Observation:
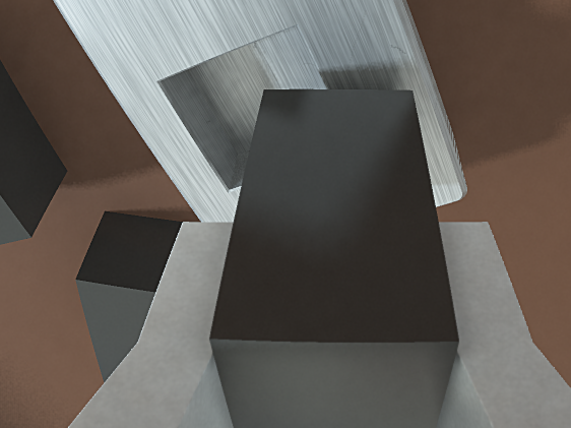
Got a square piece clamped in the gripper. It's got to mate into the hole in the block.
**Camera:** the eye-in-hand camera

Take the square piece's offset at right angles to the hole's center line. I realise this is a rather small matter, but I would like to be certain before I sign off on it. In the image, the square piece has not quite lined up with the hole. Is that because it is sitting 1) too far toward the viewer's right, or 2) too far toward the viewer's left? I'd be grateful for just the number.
1

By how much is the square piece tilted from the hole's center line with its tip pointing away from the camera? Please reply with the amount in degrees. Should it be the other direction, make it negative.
1

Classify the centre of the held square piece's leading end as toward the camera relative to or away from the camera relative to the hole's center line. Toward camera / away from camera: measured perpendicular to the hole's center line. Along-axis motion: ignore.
Away

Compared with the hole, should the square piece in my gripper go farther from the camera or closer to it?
It should go closer to the camera.

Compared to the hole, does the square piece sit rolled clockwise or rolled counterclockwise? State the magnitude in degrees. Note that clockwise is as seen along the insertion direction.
Clockwise, 22 degrees

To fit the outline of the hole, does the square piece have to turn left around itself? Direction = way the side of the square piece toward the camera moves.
Yes

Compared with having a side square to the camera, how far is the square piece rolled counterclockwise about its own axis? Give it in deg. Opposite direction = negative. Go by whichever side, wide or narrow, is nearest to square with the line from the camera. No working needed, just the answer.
1

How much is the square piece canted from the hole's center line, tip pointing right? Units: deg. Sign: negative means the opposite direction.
0

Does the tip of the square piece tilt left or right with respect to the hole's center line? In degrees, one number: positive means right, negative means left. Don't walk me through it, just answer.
0

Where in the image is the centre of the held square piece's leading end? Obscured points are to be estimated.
(337, 150)

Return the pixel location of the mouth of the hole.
(258, 116)

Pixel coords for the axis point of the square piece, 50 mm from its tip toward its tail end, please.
(335, 350)

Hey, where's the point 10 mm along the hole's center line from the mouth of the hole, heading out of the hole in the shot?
(252, 143)

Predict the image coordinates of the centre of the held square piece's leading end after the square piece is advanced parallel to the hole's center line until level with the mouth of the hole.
(338, 134)
